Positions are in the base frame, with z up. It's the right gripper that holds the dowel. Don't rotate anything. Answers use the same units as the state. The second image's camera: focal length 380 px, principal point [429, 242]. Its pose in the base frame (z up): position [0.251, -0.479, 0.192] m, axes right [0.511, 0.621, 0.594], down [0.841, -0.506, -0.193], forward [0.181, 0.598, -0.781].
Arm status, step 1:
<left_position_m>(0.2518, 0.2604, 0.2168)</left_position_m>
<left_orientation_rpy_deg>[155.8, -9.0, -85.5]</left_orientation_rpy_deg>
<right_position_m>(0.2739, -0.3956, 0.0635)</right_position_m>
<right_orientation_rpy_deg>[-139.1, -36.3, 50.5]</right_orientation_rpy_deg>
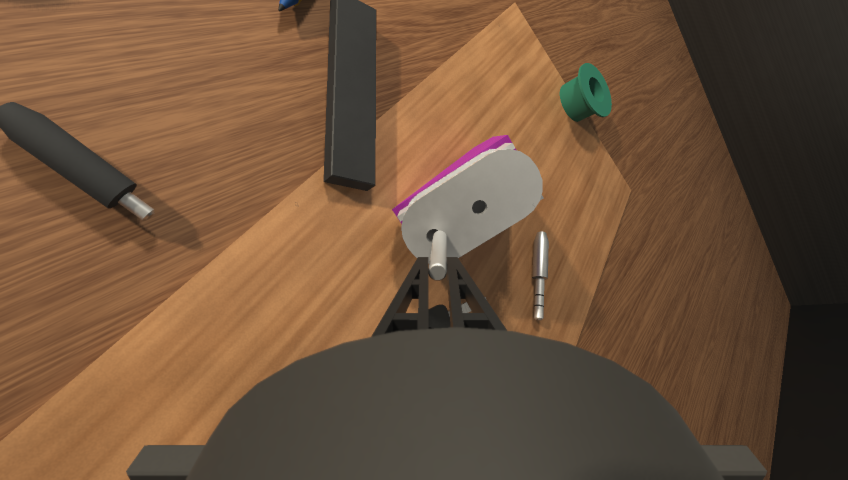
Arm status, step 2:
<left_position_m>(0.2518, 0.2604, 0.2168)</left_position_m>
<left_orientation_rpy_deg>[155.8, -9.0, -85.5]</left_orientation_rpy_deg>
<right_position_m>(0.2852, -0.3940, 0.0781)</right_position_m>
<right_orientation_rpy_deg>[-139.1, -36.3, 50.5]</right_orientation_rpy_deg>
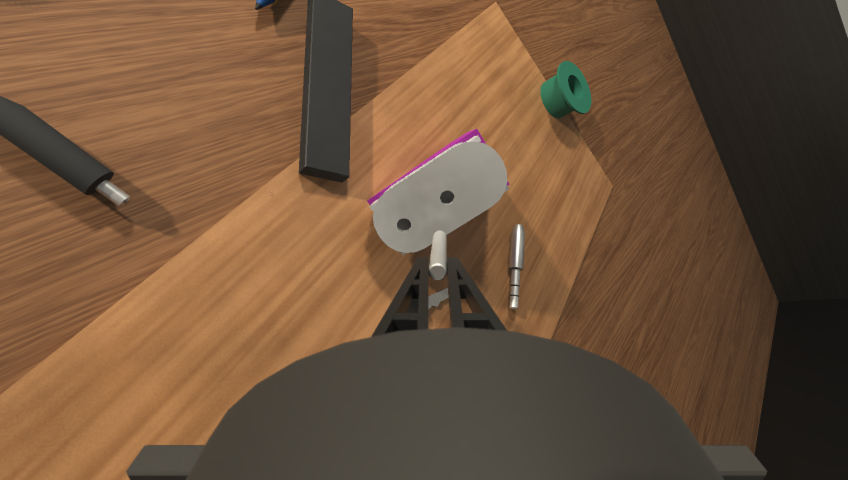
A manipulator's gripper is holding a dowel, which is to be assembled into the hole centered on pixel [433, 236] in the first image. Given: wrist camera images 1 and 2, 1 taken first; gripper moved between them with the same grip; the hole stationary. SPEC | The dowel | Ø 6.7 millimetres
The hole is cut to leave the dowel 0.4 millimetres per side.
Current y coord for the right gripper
-0.3940
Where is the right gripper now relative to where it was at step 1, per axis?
(0.0113, 0.0016, 0.0146)
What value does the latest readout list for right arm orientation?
[-139.1, -36.3, 50.5]
